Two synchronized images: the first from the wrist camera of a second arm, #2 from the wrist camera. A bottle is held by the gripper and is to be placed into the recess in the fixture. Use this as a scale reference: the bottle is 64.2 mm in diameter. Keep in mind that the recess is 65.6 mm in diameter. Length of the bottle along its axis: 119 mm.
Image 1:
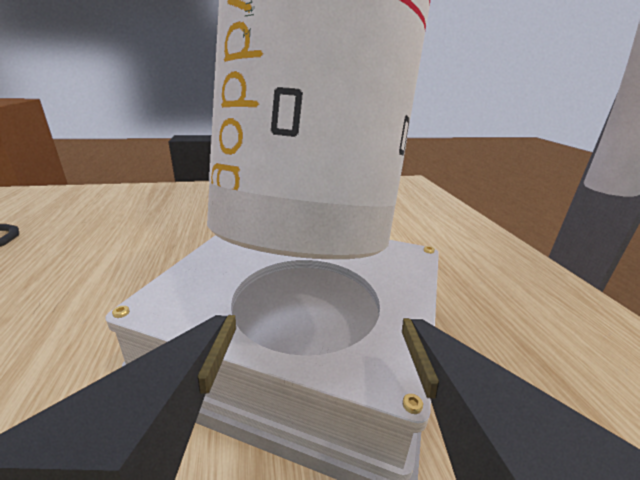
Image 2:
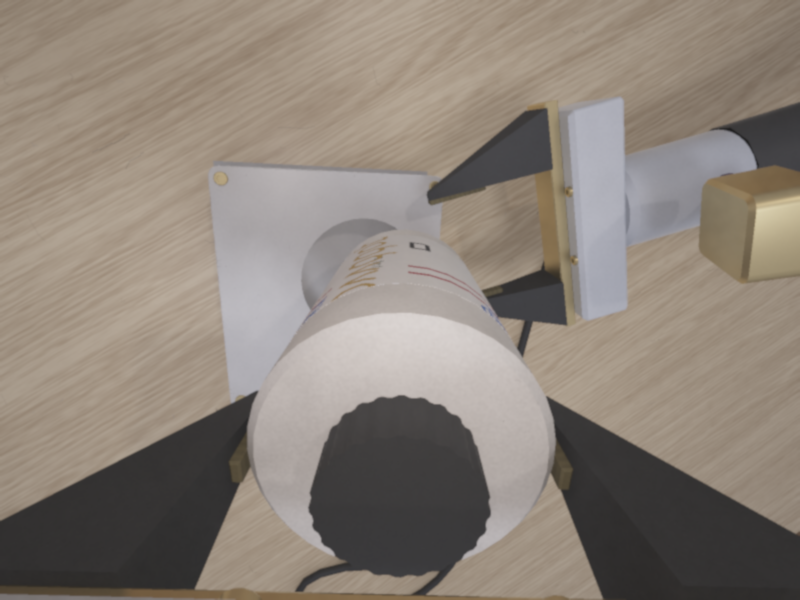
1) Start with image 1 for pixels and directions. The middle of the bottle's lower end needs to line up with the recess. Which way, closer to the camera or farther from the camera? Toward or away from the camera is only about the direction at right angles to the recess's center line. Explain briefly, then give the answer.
Image 1: leading end at (299, 235), recess at (306, 298)
Image 2: leading end at (403, 298), recess at (363, 279)
Let g be the gap along the axis, d the offset away from image 1's camera, and s the offset to the right in image 1
s ≈ -3.4 mm
In image 1 it looks 22.6 mm out along the axis: 0.79 g + 0.62 d + 0.01 s = 22.6
In image 2 it looks 10.0 mm across the axis (right is positive): -0.97 d + 0.24 s = 10.0
Solving: g = 37.4 mm, d = -11.2 mm
Answer: farther
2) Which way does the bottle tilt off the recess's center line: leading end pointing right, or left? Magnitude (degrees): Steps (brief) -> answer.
Leading end at (299, 235)
50 mm back along its center line: (315, 89)
If it were straight, that would be at (301, 84)
The difference has a component of 14.9 px right
At about 3.18 px/mm, that's 14.9 / 3.18 = 4.7 mm
Its tail end leans asin(4.7 / 50) = 5° that way, so its leading end points left
Answer: 5 degrees left
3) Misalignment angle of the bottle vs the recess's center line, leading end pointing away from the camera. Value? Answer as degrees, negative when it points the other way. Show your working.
If it were straight, the bottle would be seen about 63° from end-on
It's seen about 78° from end-on
Its tail end leans 78 - 63 = 15° farther from the camera, so its leading end points closer to the camera
Answer: -15
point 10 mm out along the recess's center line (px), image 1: (306, 280)
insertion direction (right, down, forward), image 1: [-0.04, 0.88, 0.47]
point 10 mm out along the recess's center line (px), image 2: (366, 284)
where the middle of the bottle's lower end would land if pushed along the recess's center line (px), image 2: (384, 277)
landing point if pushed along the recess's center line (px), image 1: (298, 315)
